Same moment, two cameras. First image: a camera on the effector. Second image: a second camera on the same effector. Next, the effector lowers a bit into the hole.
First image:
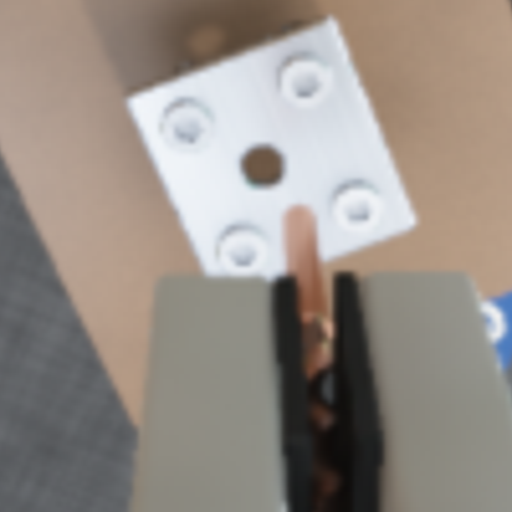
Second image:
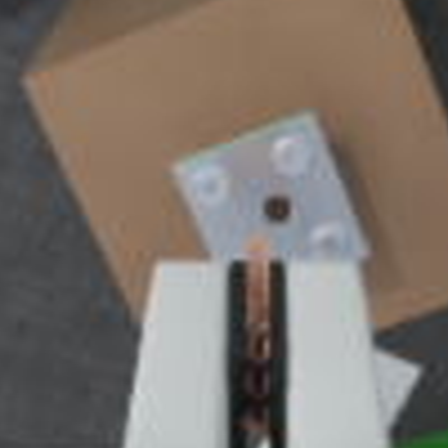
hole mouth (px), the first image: [262, 167]
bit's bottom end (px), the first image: [298, 218]
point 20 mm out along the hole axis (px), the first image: [265, 236]
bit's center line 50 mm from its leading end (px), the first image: [322, 464]
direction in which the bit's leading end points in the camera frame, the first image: [-0.01, -0.20, 0.98]
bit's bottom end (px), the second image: [256, 242]
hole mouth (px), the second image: [278, 211]
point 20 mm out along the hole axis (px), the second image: [280, 256]
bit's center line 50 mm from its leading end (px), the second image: [256, 389]
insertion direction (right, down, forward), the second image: [0.00, -0.44, 0.90]
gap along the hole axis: 14.8 mm
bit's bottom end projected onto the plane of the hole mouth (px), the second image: [257, 209]
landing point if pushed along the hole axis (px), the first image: [293, 168]

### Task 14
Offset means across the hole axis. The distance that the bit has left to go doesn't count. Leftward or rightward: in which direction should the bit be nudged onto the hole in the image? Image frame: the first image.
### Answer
Leftward

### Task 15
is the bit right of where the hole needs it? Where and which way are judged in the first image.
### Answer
yes

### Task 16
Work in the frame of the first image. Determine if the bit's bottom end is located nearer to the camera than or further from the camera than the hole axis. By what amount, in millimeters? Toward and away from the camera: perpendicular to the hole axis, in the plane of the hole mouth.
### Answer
further, 0.5 mm

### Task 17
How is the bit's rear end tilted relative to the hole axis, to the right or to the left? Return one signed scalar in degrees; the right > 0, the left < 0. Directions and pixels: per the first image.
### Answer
0
